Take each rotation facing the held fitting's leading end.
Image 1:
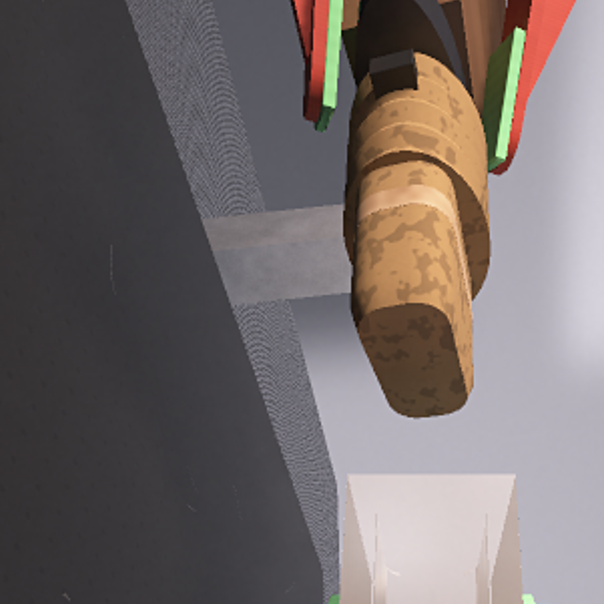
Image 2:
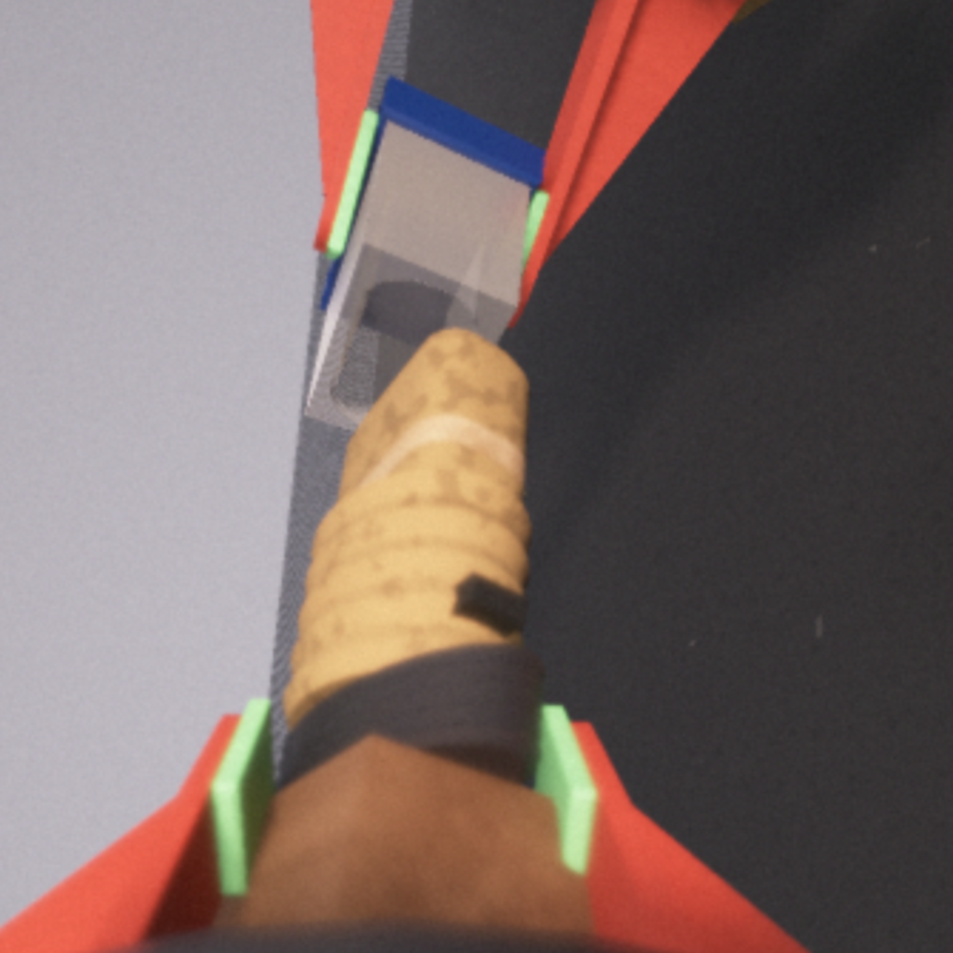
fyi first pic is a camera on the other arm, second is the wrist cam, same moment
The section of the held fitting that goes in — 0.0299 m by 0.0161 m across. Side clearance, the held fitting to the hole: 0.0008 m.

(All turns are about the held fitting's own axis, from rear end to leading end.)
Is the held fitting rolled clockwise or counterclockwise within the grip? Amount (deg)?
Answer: Counterclockwise, 31°
